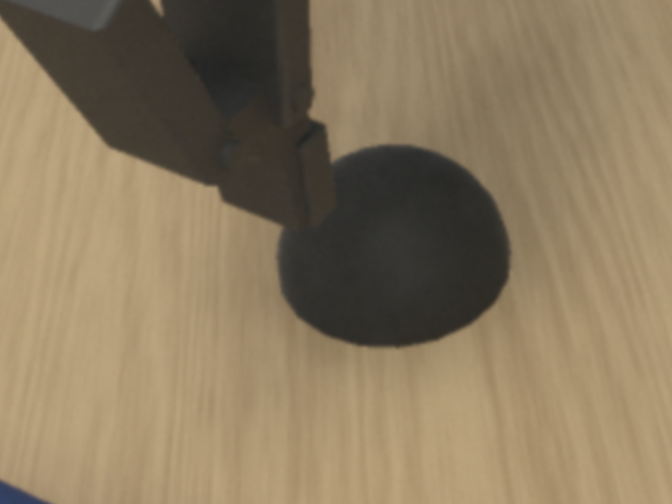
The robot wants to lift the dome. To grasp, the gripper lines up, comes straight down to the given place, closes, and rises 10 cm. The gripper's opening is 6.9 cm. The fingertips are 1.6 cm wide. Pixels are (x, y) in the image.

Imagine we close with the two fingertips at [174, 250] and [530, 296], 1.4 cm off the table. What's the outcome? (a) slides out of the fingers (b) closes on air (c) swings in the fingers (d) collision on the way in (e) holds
a
